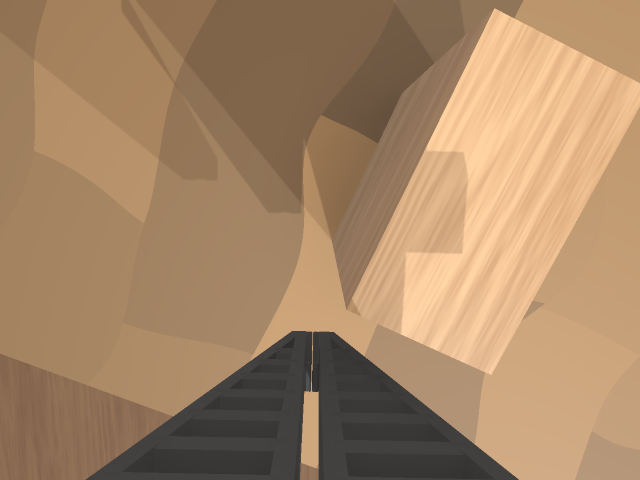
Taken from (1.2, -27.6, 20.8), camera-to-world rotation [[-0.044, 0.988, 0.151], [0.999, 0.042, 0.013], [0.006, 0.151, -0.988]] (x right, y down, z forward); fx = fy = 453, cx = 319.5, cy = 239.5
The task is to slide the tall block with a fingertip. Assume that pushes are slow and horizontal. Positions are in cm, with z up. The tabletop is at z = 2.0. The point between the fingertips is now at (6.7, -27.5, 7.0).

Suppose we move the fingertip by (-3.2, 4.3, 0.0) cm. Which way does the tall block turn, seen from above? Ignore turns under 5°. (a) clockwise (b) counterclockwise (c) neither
b
